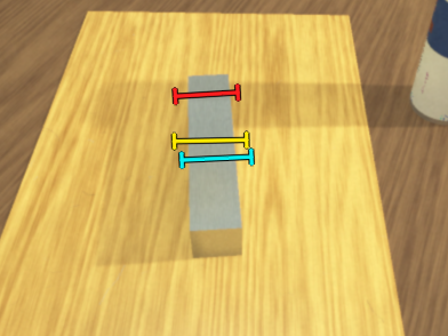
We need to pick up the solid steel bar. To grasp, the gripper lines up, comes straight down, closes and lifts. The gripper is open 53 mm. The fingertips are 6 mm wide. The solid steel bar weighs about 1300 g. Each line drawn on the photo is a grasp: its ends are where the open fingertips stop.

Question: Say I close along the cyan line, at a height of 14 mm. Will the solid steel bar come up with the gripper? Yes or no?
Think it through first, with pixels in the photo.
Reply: Open fingertips: (181, 160) and (251, 156)
Way in: clear.
The fingers overlap it by 18 mm from their tips.
Width at the pads: 33 mm
Once gripped, the pads press on it head-on.
Weight: about 1300 g
Center of mass: (212, 156), 0 mm horizontally from the middle of where it's gripped
The pads can hold that.
Answer: Yes
